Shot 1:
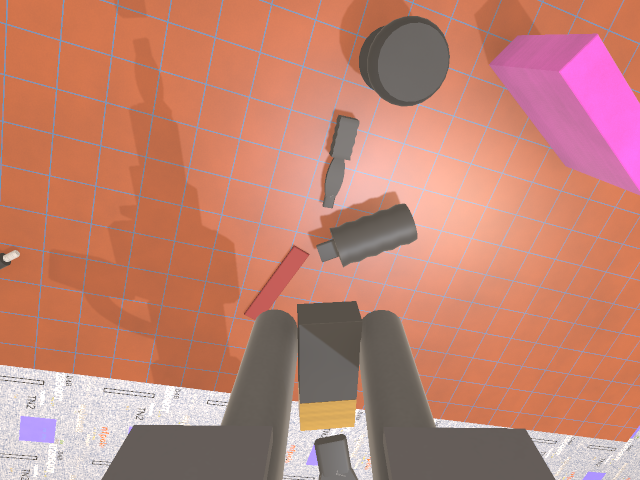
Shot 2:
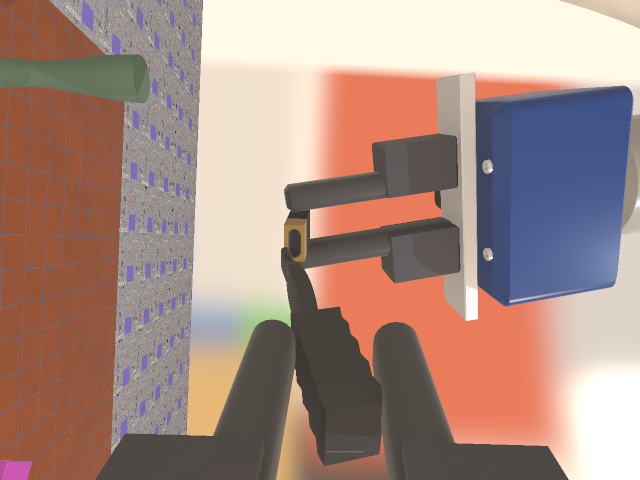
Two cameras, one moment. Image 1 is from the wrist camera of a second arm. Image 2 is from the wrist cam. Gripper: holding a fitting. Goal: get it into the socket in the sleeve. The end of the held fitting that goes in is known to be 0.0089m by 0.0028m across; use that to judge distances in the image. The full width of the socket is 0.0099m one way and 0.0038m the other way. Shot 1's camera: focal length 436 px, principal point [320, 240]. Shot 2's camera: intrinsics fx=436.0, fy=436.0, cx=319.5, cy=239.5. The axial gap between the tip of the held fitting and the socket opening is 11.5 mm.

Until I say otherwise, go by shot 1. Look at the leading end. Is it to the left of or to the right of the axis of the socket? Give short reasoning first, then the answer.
Leading end at [330, 439], socket at [325, 416]
Gap along the axis ≈ 11.5 mm
Pushed straight in, it lands at [331, 409]
Its miss has a component of 5.1 px right
Scale that way ≈ 3.94 px/mm
Offset = 5.1 / 3.94 = 1.3 mm
Answer: right
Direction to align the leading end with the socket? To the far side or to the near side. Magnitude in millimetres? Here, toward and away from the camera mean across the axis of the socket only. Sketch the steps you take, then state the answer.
Shot 1: leading end at [330, 439], socket at [325, 416]
Shot 2: leading end at [285, 258], socket at [294, 243]
Let g be the gap along the axis, d the offset away from shot 1's camera, and s the offset to the right in shot 1
s ≈ 1.3 mm
In shot 1 it looks 5.6 mm out along the axis: 0.64 g - 0.77 d + 0.01 s = 5.6
In shot 2 it looks -1.4 mm across the axis (right is positive): -0.9 d + 0.44 s = -1.4
Solving: g = 11.4 mm, d = 2.2 mm
Answer: 2.2 mm to the near side
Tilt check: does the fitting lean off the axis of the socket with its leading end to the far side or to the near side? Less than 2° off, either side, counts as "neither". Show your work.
Leading end at [330, 439]
10 mm back along its center line: [335, 470]
If it were straight, that would be at [329, 463]
The difference has a component of 8.7 px to the near side
At about 3.37 px/mm, that's 8.7 / 3.37 = 2.6 mm
Its back end leans asin(2.6 / 10) = 15° that way, so its leading end points to the far side
Answer: far side
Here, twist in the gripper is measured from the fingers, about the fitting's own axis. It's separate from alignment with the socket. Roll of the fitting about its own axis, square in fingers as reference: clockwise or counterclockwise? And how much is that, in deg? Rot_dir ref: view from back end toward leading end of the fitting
1° clockwise
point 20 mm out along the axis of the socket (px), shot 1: [324, 466]
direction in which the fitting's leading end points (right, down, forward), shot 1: [-0.16, -0.96, -0.22]
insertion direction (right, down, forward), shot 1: [0.01, -0.88, -0.47]
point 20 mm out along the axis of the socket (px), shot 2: [288, 262]
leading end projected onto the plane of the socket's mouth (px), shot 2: [288, 247]
